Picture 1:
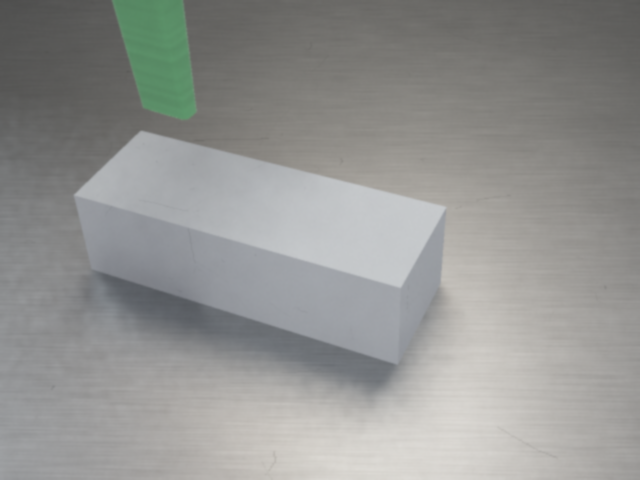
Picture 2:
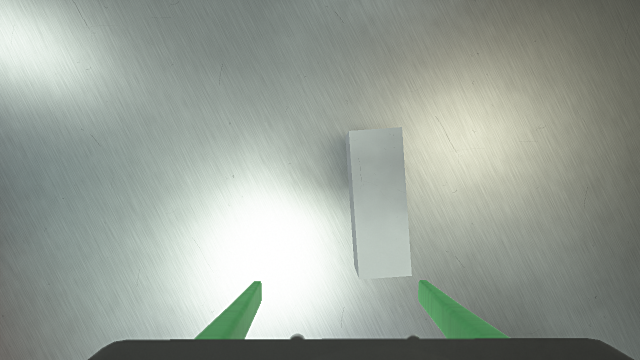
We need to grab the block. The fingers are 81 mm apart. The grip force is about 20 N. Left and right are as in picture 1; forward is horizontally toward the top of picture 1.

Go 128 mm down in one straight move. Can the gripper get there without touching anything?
No.
